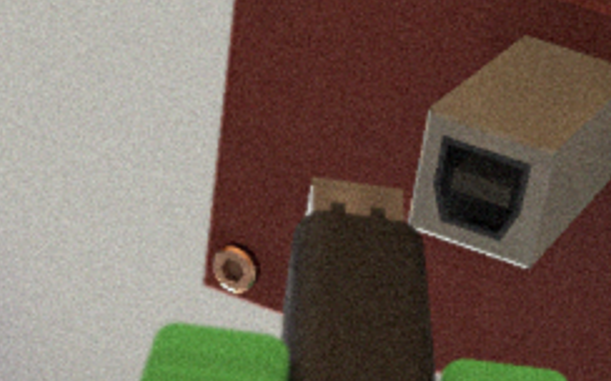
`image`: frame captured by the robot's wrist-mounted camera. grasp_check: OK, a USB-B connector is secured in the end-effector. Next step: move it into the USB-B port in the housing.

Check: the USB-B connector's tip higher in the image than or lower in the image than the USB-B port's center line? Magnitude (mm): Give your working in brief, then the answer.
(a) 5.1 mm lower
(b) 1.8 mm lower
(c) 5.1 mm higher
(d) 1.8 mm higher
Tip at [351, 219], USB-B port at [478, 190]
Gap along the axis ≈ 24.0 mm
Pushed straight in, it lands at [450, 138]
Its miss has a component of 48.2 px toward the top of the picture
Scale that way ≈ 9.51 px/mm
Offset = 48.2 / 9.51 = 5.1 mm
Final answer: c

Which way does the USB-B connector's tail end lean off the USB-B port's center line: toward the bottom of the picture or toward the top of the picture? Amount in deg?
4° down

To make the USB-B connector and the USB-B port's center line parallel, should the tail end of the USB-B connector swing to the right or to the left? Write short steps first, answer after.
Tip at [351, 219]
20 mm back along its center line: [352, 329]
If it were straight, that would be at [246, 305]
The difference has a component of 95.9 px to the right
At about 11.49 px/mm, that's 95.9 / 11.49 = 8.3 mm
Its tail end leans asin(8.3 / 20) = 25° that way, so its tip points to the left
Final answer: left
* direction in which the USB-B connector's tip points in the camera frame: [-0.05, -0.58, 0.81]
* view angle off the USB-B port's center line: 28°
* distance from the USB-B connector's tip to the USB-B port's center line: 5.9 mm
